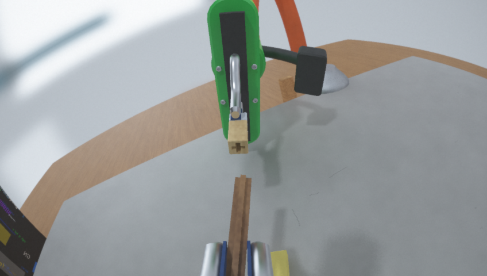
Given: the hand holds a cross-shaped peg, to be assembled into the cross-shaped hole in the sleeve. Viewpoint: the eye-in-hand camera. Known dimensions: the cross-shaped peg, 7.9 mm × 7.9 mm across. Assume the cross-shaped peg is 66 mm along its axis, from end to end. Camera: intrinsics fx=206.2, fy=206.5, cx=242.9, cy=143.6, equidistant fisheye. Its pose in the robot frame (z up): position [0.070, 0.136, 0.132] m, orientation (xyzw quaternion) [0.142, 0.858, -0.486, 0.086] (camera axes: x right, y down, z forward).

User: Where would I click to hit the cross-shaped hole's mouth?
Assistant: (238,147)

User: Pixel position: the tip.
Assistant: (243,178)

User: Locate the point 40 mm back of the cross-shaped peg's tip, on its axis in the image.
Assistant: (236,262)

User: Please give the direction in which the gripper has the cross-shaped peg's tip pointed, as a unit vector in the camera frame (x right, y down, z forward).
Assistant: [0.08, -0.78, 0.62]

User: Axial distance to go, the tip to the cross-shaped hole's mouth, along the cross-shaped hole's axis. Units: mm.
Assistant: 27 mm

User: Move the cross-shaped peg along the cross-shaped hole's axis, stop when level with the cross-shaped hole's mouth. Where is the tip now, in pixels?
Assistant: (243,140)

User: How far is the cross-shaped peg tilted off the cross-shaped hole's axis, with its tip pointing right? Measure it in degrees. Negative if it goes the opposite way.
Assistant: +4.7

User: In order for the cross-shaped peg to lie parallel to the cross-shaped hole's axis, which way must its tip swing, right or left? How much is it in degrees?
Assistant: Left, 4.7°

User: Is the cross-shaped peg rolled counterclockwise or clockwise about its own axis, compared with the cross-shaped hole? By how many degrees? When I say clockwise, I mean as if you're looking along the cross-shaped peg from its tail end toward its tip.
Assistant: Clockwise, 1.9°

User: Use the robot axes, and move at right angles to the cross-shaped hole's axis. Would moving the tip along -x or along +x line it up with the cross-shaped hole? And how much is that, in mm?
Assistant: +x, 4 mm

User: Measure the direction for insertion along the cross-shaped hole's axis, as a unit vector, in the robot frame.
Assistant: [-0.22, -0.95, 0.22]

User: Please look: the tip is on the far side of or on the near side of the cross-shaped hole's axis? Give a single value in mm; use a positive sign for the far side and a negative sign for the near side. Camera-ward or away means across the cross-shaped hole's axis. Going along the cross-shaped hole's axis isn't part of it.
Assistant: -6

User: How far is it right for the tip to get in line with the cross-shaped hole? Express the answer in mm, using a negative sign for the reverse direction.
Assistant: -3

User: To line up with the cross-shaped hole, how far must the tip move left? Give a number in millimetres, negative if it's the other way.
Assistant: +3

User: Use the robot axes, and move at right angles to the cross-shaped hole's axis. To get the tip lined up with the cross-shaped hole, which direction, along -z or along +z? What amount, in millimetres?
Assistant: -z, 5 mm

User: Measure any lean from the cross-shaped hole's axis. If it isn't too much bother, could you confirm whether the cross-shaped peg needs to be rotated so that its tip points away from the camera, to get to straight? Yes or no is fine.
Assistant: Yes

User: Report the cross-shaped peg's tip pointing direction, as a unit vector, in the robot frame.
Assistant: [-0.32, -0.90, 0.29]
